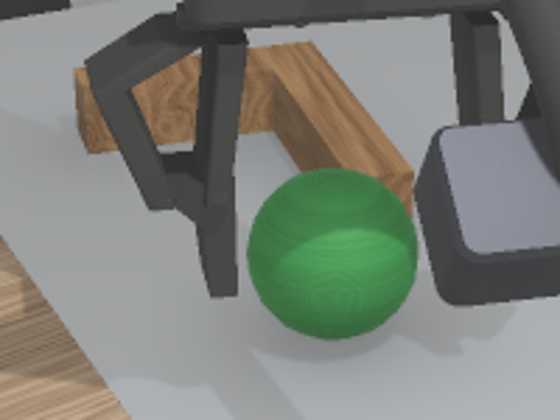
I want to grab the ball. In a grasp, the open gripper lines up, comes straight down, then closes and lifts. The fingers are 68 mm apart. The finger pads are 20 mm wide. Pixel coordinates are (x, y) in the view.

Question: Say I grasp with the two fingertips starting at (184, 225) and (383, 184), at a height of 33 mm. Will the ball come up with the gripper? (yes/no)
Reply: no
